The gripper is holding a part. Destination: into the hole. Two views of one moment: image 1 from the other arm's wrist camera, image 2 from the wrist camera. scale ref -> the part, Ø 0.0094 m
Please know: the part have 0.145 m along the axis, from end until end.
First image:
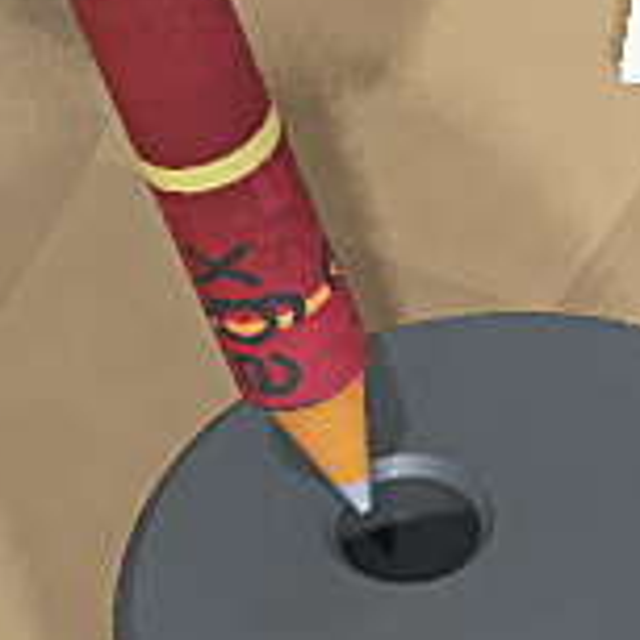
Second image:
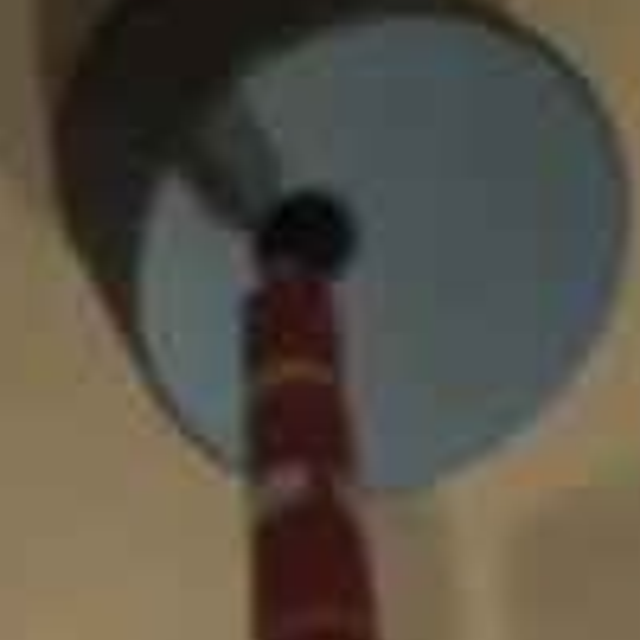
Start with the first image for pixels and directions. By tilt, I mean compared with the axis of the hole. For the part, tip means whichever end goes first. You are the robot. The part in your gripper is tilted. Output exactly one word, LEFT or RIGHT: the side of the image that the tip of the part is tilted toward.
RIGHT
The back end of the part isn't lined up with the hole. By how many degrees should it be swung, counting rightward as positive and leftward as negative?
+14°
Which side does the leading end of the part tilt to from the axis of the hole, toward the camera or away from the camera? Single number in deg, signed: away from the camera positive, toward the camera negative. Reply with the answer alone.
-5
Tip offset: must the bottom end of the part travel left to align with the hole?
No
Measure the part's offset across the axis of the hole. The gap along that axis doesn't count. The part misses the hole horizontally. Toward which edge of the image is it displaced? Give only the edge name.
left
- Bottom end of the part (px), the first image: [363, 507]
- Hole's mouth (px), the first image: [408, 518]
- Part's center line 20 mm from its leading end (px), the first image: [277, 301]
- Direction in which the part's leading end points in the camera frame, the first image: [0.26, 0.72, 0.65]
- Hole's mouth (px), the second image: [305, 241]
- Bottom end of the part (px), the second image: [283, 259]
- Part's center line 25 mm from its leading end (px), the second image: [292, 366]
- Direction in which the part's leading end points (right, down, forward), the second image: [0.03, -0.44, 0.90]
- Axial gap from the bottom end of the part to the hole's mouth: 1.6 mm
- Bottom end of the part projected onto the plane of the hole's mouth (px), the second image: [278, 254]
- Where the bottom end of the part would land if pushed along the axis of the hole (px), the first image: [364, 522]
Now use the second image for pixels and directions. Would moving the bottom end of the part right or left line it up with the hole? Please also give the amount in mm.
Right, 2.8 mm
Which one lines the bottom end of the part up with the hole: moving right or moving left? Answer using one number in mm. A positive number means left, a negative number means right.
-2.8
